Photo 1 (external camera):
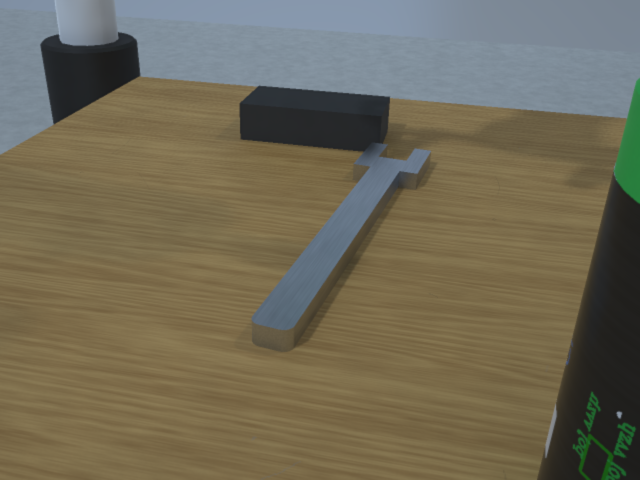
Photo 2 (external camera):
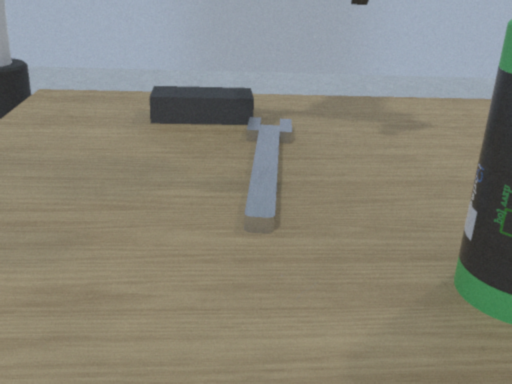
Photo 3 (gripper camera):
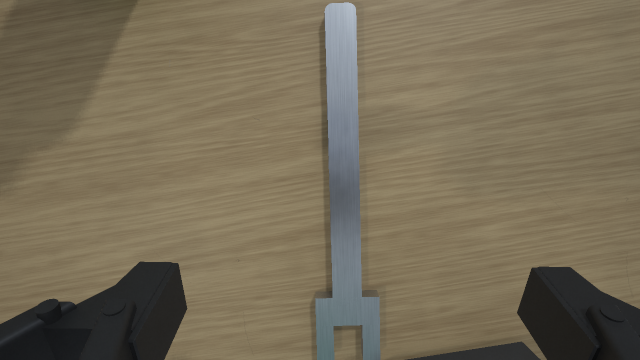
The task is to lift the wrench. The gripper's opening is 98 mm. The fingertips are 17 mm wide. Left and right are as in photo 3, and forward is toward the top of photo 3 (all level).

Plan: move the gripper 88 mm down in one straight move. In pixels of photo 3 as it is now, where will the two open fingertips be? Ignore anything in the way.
(246, 221) and (430, 224)

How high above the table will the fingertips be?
37 mm

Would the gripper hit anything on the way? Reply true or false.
false

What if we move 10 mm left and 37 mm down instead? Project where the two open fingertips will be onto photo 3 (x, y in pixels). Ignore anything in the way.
(194, 249) and (444, 252)

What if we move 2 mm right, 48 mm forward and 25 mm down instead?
(211, 123) and (494, 126)

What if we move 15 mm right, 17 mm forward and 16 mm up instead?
(220, 244) and (628, 249)
